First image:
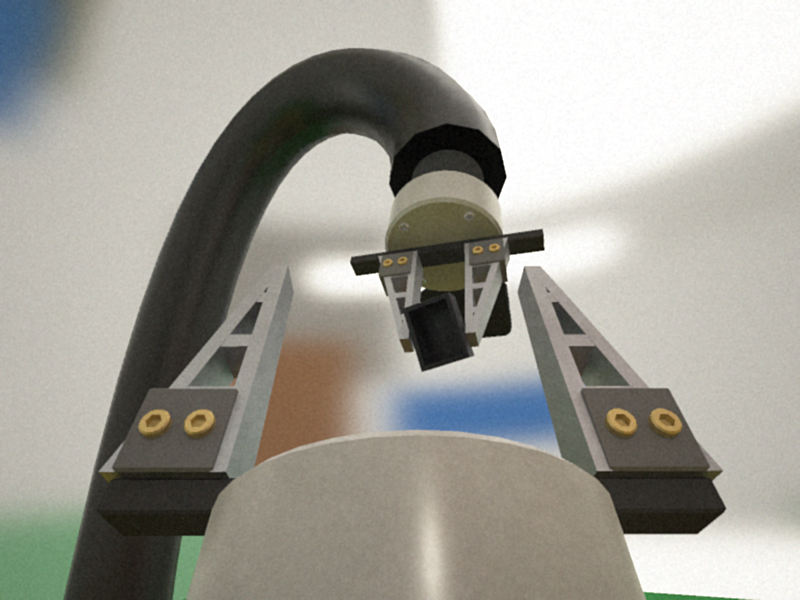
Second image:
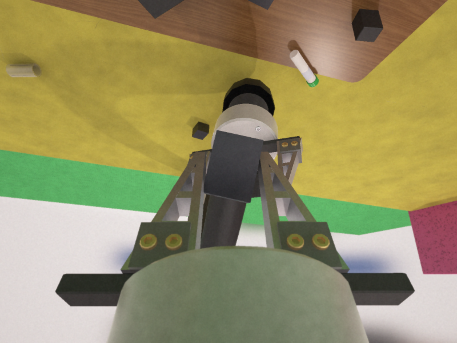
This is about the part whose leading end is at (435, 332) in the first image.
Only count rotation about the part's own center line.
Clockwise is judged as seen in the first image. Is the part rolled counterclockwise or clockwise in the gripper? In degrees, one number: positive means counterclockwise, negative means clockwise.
+13
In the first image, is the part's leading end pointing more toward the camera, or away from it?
Toward
